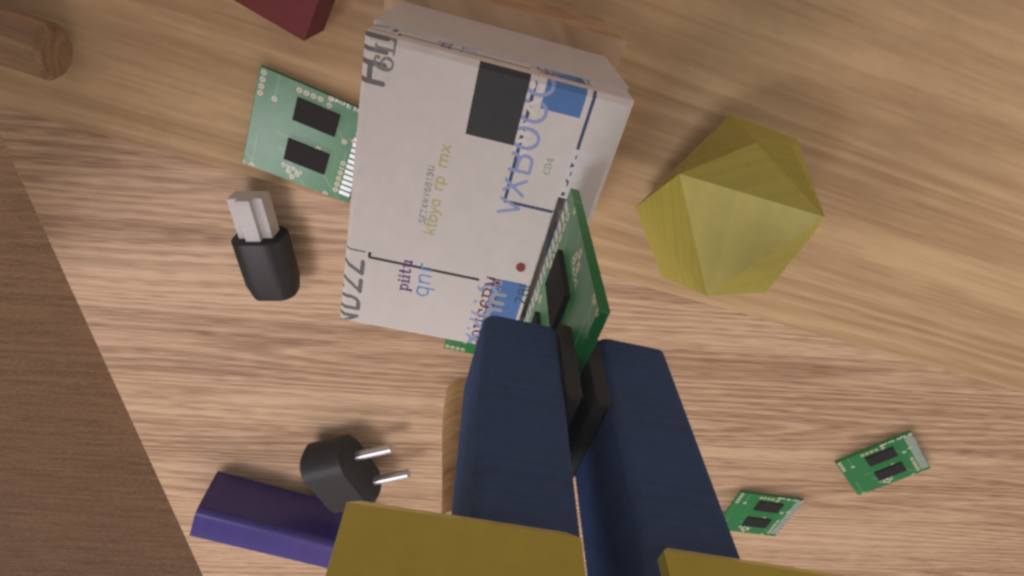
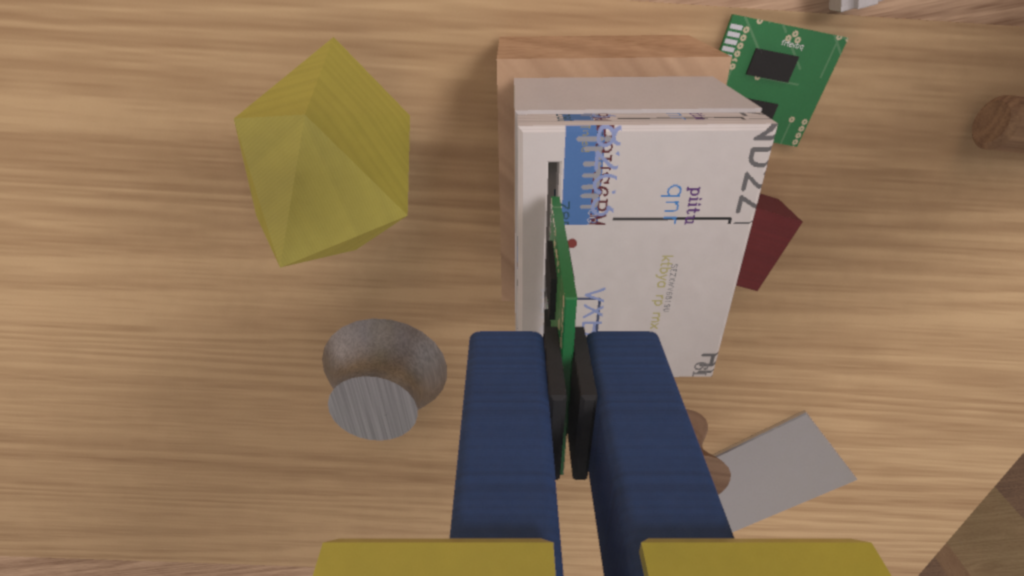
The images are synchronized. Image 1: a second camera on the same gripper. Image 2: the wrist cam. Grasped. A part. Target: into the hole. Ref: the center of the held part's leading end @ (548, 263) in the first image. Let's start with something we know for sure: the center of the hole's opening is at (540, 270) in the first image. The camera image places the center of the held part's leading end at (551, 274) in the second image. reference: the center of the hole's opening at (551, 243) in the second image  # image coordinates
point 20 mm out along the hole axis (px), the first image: (545, 329)
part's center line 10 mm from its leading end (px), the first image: (551, 292)
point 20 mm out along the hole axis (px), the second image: (558, 297)
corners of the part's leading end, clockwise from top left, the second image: (551, 196), (559, 196), (552, 341), (544, 341)
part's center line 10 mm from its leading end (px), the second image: (554, 300)
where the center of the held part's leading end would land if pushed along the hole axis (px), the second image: (550, 263)
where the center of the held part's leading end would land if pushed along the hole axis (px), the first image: (546, 251)
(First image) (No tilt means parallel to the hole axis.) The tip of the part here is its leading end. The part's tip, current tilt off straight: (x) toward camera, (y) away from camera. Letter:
x
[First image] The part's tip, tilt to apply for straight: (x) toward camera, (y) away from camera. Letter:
y
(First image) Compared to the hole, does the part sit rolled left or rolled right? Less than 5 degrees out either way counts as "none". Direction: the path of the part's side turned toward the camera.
none
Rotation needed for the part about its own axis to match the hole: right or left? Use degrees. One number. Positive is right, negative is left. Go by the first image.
-1
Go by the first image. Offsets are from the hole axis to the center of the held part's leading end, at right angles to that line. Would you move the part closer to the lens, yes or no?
No
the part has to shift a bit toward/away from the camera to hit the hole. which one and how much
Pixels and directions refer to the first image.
away, 4 mm
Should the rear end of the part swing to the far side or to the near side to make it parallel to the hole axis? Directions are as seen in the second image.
far side
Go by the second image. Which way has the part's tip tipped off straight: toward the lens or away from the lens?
Away from the lens, by 2°.
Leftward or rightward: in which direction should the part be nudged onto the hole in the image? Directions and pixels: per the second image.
Rightward
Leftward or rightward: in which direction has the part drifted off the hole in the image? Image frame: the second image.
Leftward
